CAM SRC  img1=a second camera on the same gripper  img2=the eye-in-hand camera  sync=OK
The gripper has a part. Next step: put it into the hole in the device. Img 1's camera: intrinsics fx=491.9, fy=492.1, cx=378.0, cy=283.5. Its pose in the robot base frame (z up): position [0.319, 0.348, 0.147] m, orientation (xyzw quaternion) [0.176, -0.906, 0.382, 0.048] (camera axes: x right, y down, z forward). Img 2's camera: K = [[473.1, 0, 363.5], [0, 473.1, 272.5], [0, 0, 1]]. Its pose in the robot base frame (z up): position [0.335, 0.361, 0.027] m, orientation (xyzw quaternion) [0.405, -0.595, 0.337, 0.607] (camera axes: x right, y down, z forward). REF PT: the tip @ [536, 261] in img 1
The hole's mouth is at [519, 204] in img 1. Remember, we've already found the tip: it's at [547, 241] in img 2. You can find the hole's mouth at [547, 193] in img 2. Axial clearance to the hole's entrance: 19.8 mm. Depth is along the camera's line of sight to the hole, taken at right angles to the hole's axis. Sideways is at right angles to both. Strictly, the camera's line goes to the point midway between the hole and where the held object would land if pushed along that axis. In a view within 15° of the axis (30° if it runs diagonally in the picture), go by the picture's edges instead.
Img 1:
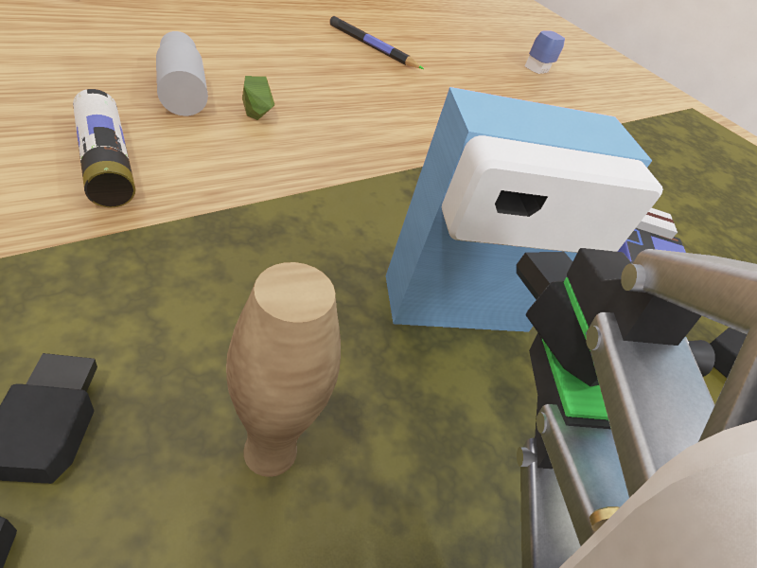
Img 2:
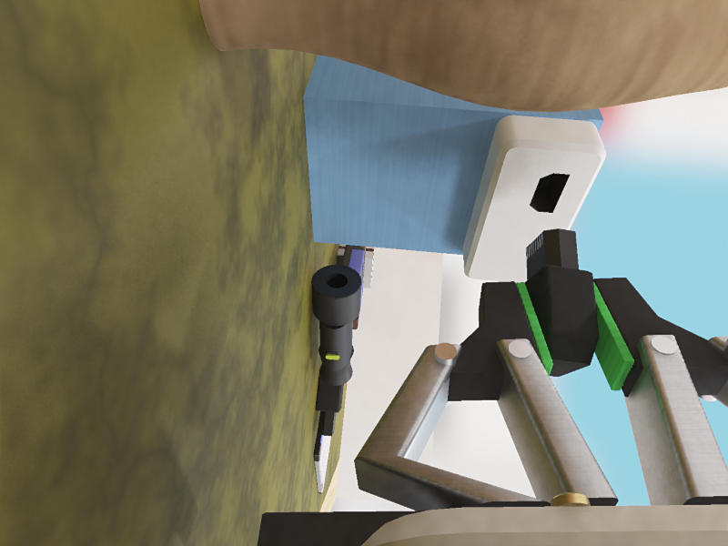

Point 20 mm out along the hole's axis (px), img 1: [542, 253]
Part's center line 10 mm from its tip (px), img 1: [559, 289]
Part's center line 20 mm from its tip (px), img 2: [551, 312]
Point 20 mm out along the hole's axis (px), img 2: [559, 242]
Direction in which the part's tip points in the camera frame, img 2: [0.10, -0.91, 0.40]
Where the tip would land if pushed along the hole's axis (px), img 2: [536, 192]
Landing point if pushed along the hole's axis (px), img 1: [514, 212]

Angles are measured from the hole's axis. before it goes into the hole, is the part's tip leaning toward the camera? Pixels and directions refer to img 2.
yes

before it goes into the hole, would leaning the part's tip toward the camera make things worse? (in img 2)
yes

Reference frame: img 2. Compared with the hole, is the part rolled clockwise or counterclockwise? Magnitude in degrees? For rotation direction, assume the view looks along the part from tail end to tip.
7.5 degrees clockwise

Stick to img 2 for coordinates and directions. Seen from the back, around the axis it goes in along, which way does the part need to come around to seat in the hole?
Counterclockwise

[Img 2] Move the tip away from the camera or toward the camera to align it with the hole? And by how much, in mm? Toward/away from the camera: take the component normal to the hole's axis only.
1 mm away

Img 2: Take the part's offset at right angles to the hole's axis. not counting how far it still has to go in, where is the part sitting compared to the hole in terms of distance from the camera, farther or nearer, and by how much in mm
nearer, 1 mm

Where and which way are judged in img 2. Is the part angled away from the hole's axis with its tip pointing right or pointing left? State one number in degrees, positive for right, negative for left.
7.6

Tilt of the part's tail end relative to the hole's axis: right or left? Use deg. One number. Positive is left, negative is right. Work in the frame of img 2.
7.6

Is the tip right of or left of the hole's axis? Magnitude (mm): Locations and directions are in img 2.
3 mm left

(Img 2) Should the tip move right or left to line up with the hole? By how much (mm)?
3 mm right
